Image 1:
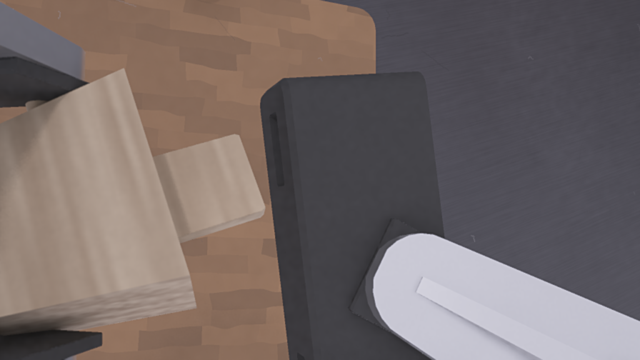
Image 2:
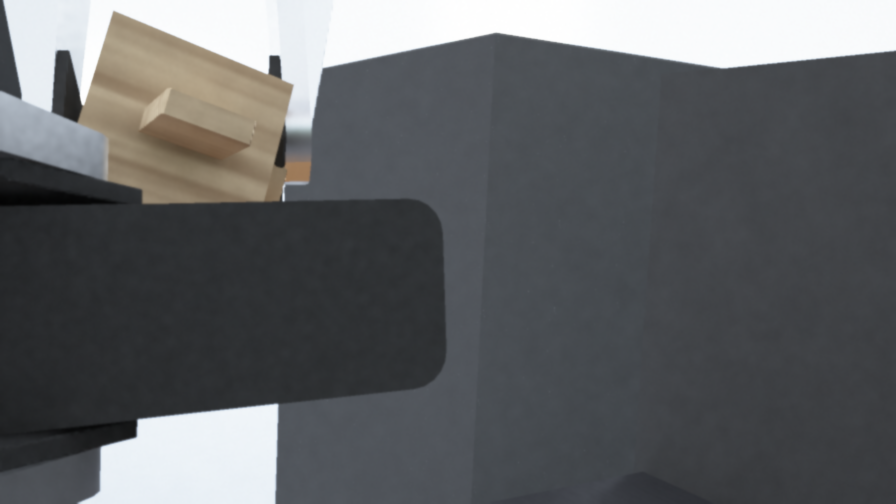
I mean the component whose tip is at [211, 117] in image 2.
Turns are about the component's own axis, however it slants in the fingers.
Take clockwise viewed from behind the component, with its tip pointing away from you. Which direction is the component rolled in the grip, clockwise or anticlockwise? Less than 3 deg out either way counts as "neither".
Anticlockwise
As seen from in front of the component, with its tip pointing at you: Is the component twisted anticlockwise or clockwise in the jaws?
Clockwise
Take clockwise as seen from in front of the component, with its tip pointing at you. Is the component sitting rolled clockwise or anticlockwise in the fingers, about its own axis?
Clockwise
